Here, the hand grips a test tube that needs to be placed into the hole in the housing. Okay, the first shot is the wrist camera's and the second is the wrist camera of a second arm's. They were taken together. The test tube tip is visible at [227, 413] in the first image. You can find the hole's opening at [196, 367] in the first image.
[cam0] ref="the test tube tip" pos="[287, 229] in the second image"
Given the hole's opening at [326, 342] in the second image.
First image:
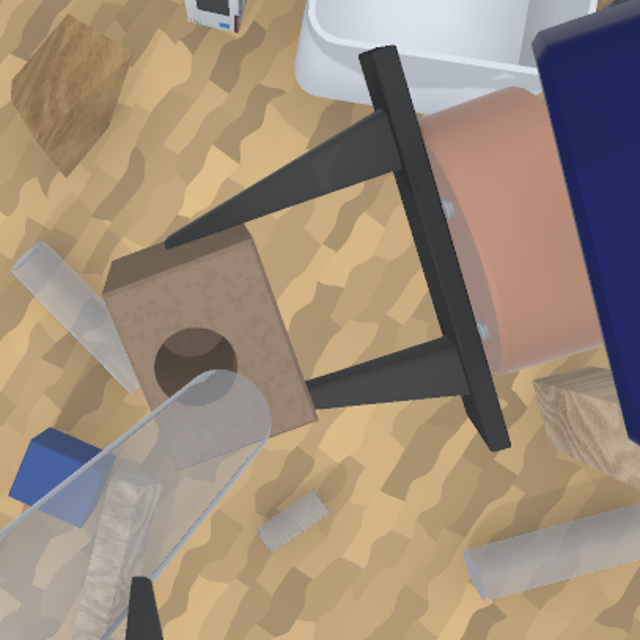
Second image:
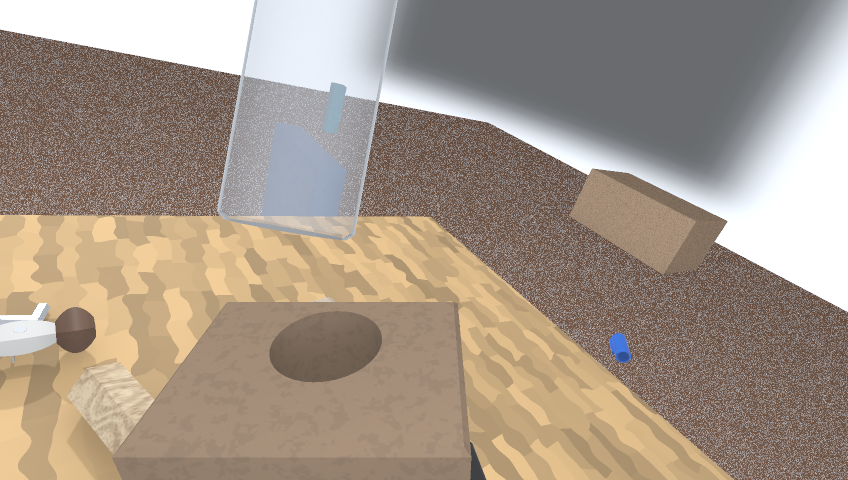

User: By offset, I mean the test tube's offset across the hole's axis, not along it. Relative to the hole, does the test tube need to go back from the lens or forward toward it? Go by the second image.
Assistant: Back from the lens, 4.3 mm.
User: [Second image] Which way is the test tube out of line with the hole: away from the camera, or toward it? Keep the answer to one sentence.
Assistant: It is out of line toward the camera.
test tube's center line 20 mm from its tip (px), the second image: [310, 106]
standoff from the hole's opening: 27.1 mm
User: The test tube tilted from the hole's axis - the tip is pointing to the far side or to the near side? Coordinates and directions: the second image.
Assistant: near side
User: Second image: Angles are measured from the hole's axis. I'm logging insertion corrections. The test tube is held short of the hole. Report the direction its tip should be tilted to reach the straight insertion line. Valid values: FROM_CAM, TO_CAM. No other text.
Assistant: FROM_CAM
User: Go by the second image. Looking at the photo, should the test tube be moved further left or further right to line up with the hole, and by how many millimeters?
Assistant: Further right, 3.8 mm
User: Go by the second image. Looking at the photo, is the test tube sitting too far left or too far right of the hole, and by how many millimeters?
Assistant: Too far left, 3.8 mm
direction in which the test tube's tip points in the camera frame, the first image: [0.43, -0.19, 0.88]
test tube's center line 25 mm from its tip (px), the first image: [178, 462]
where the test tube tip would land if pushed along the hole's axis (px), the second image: [308, 360]
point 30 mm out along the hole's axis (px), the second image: [308, 200]
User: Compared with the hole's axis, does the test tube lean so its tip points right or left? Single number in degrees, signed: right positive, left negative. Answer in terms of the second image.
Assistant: -18
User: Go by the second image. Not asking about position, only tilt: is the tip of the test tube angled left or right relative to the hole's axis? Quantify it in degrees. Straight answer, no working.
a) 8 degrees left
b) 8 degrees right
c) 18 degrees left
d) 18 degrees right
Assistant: c
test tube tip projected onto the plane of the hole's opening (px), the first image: [218, 368]
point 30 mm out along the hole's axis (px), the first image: [202, 418]
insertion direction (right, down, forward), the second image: [0.00, 0.90, 0.44]
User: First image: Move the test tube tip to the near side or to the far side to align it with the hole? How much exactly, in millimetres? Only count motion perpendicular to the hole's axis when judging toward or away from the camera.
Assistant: near side, 1.2 mm
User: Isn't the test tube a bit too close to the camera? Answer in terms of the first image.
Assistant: No
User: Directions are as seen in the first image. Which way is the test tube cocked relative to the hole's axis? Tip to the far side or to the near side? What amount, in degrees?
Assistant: far side, 6 degrees
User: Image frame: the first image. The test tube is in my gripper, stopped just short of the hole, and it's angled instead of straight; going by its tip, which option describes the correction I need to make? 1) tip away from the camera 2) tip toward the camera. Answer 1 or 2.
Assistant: 2
